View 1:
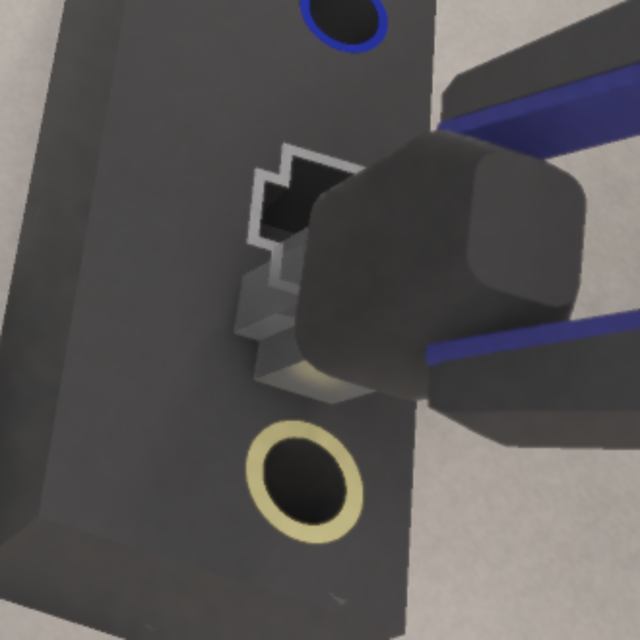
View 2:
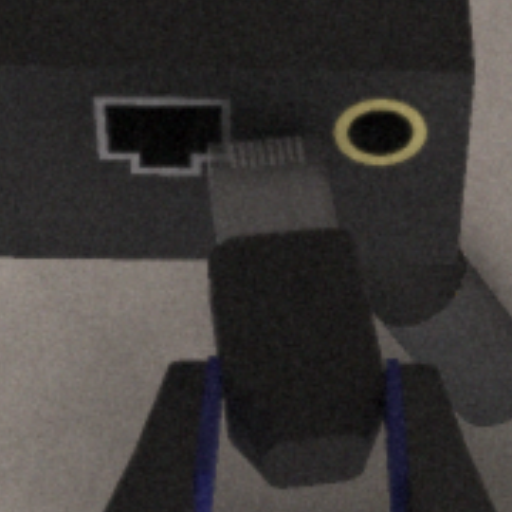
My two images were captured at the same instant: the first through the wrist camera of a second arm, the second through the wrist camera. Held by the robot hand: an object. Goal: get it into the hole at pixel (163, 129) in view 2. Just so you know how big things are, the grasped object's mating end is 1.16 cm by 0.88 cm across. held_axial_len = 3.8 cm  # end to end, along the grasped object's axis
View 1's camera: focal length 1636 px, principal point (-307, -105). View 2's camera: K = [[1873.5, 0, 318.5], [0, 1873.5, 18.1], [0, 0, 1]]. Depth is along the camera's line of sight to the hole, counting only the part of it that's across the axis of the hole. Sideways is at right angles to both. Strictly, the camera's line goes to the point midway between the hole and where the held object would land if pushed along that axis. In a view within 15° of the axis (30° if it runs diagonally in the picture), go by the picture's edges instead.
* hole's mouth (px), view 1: (325, 227)
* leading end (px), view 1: (301, 324)
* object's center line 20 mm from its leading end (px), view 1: (404, 280)
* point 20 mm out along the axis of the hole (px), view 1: (430, 137)
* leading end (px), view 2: (263, 159)
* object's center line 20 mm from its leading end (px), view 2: (289, 307)
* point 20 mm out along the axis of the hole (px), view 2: (149, 275)
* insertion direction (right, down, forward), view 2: [0.01, -0.66, 0.75]
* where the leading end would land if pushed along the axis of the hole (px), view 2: (264, 145)
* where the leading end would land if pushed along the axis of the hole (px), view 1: (291, 331)
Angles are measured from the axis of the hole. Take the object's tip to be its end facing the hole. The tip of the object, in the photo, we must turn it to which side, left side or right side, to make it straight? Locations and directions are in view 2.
right
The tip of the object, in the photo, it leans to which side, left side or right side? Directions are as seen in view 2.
left
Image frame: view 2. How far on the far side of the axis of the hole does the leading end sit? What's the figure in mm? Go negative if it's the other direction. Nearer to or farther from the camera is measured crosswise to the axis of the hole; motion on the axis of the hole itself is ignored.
+1.4
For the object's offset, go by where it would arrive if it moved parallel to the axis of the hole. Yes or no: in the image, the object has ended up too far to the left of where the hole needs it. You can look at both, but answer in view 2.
No
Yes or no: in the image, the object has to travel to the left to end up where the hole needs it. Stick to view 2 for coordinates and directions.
Yes
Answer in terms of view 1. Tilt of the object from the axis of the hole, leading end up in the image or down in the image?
up
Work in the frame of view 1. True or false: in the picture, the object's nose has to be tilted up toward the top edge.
False
